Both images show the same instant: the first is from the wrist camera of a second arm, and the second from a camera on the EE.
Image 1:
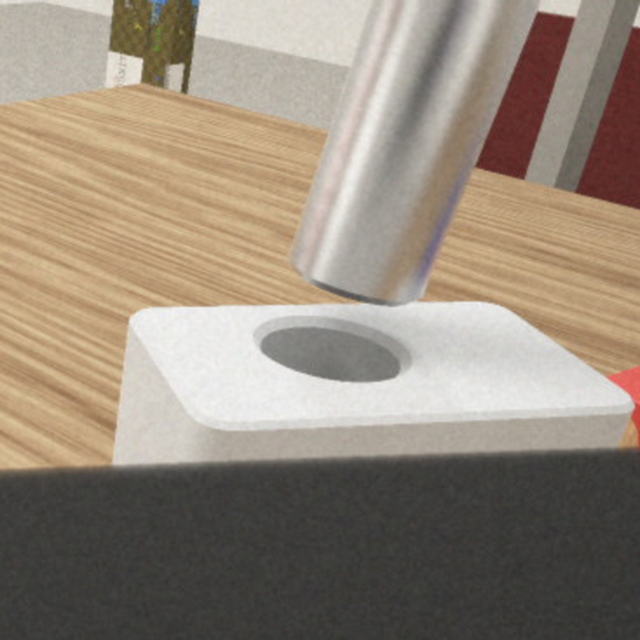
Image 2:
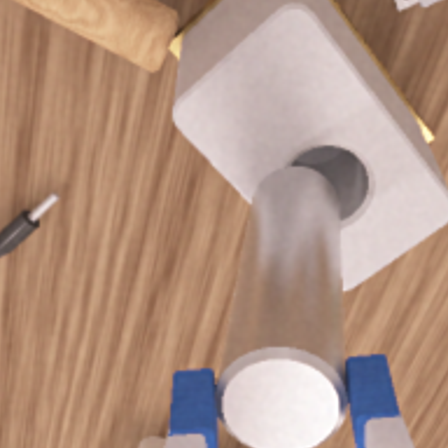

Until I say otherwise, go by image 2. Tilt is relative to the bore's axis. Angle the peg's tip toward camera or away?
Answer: toward
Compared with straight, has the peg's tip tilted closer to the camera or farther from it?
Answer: Farther from the camera.
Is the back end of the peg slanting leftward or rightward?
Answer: It slants leftward.
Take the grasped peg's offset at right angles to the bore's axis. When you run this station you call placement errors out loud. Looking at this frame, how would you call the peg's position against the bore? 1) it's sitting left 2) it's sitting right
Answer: 1
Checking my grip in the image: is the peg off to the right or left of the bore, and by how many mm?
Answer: Left, 11.9 mm
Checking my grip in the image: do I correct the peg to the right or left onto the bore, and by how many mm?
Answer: Right, 11.9 mm
